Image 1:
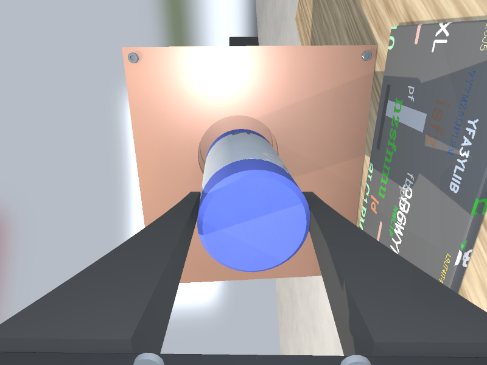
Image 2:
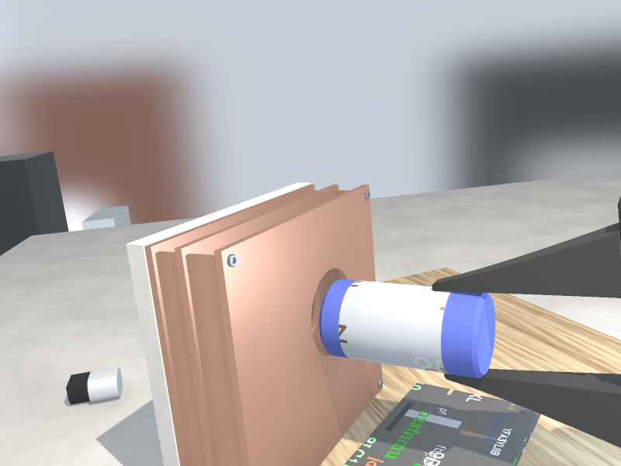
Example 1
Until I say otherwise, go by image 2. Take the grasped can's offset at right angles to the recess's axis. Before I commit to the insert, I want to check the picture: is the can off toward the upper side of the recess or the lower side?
It's off toward the lower side in the picture.
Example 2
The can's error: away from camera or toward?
Toward the camera.
